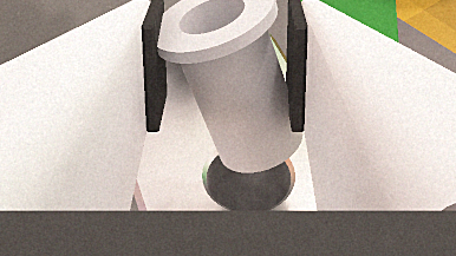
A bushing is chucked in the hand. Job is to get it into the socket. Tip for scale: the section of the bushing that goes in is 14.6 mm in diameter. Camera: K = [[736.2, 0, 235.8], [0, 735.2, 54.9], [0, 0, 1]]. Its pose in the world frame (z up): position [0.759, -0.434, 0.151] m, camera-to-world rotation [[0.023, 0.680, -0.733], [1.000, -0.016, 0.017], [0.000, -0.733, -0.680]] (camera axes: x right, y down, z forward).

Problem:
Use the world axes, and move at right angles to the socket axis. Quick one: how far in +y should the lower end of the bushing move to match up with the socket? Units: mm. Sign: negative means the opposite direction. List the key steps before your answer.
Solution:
Move right ≈ -2.0 mm, along [0.06, 1.00, 0.00]
Move away from the camera ≈ 2.4 mm, along [-1.00, 0.06, 0.00]
y: -2.0 × 1.0 + 2.4 × 0.06 = -1.9 mm
Final answer: -1.9
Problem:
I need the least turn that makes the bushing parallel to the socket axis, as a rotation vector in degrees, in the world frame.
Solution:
[-18, 12, 0]
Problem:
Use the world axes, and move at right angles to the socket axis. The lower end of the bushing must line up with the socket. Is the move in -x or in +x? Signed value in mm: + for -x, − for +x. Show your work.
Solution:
Move right ≈ -2.0 mm, along [0.06, 1.00, 0.00]
Move away from the camera ≈ 2.4 mm, along [-1.00, 0.06, 0.00]
x: -2.0 × 0.06 + 2.4 × -1.0 = -2.5 mm
Final answer: 2.5
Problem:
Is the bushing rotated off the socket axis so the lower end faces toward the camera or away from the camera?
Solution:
toward
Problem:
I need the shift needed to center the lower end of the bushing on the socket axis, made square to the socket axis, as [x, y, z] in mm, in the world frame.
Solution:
[-2.5, -1.8, 0.0]
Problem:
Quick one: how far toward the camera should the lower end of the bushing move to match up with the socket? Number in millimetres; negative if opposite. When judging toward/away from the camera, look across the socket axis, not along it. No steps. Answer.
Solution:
-2.4
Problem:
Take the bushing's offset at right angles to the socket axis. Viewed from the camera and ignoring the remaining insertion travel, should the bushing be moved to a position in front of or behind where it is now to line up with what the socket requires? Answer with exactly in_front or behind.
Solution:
behind
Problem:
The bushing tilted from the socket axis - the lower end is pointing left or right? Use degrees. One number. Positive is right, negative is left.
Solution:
18
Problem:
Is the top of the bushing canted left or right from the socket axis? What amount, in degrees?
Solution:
left, 18 degrees
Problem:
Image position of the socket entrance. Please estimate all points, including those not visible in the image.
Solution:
(248, 174)
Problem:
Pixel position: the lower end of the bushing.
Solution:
(260, 142)
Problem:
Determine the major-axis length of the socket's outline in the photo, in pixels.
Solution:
85 px
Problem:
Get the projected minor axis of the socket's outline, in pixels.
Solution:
68 px
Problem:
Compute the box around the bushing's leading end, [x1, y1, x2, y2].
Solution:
[220, 115, 302, 172]
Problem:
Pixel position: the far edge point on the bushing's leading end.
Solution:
(263, 116)
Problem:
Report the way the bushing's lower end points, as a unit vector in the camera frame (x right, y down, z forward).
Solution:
[0.31, 0.81, 0.49]
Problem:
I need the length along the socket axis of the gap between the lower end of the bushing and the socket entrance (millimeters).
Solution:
11.8 mm
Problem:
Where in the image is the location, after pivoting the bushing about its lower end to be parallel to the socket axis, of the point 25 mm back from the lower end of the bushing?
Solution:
(264, 30)
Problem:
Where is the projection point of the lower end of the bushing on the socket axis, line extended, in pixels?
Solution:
(249, 131)
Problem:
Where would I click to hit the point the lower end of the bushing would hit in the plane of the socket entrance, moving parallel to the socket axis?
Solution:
(259, 185)
